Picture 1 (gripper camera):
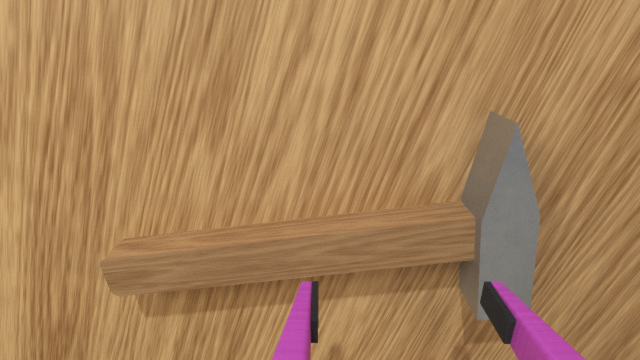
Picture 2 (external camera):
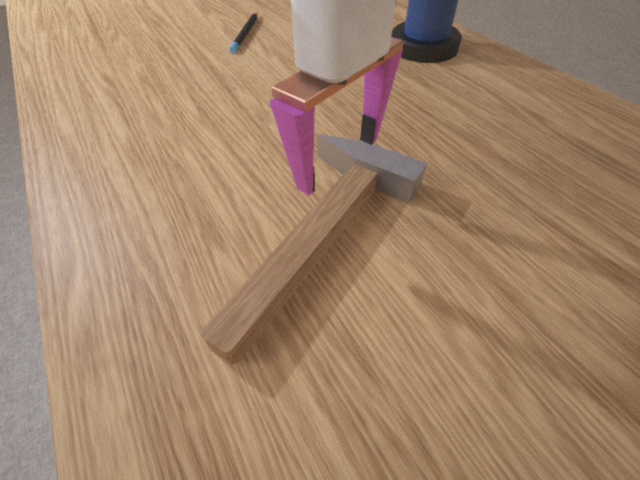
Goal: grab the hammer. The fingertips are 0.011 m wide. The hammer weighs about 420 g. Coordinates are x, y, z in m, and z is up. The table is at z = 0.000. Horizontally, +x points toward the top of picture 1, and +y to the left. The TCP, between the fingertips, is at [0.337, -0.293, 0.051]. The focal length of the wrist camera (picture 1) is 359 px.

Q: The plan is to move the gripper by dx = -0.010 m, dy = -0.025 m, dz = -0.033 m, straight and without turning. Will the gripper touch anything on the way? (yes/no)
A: yes

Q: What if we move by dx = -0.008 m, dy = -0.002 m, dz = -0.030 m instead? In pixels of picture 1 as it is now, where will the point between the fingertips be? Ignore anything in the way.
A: [390, 263]
